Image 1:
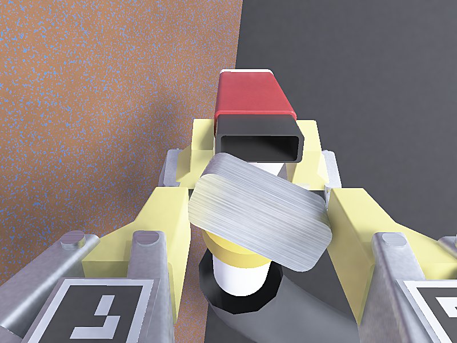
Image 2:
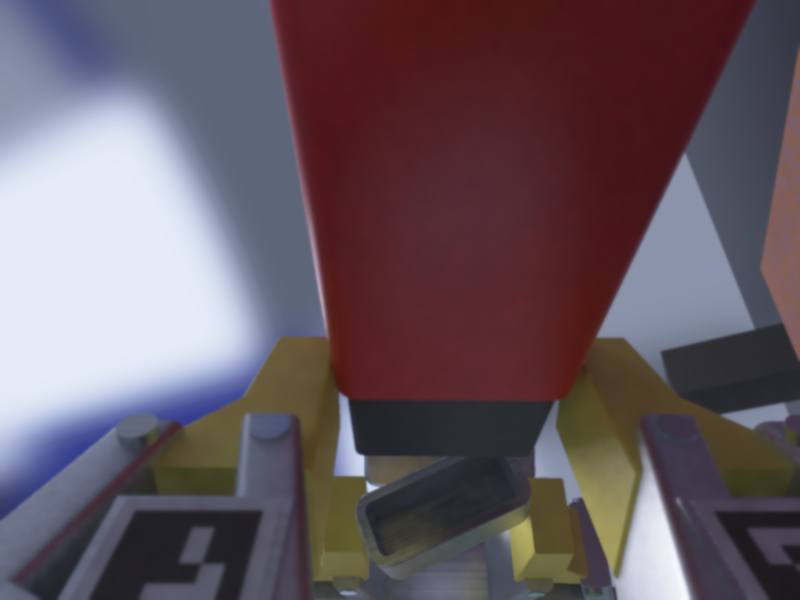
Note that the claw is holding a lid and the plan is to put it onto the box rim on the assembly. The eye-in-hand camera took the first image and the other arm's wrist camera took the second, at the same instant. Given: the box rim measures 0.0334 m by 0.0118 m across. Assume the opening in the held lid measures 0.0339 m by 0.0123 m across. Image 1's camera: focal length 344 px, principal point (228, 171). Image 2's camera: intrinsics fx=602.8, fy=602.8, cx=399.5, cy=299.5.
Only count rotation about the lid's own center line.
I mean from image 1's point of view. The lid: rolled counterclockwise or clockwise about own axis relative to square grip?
clockwise

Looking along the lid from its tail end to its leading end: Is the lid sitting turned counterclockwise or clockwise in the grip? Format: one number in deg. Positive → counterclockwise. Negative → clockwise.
-23

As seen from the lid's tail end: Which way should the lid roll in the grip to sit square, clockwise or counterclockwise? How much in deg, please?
counterclockwise, 23 degrees

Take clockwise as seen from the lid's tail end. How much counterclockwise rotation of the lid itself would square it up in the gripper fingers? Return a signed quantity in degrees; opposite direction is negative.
23
